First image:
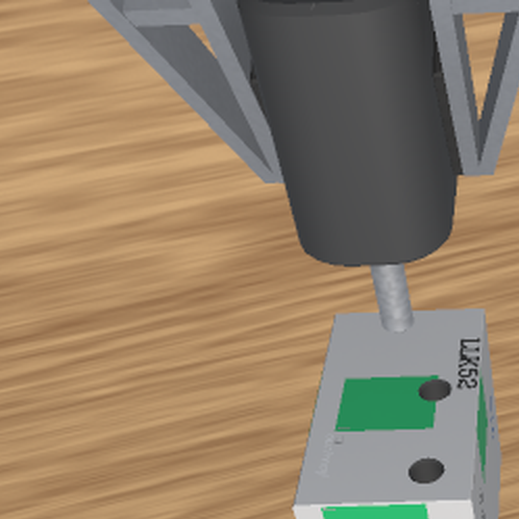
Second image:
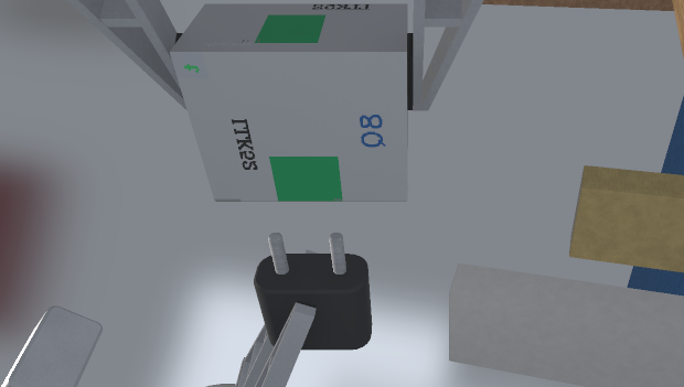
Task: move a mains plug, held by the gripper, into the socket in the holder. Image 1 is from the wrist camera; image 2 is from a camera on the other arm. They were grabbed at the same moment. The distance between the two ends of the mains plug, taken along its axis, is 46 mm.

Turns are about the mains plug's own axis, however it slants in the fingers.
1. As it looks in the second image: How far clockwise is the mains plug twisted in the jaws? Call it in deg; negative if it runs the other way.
0
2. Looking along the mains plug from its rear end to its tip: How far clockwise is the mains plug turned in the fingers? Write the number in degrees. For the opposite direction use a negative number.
0
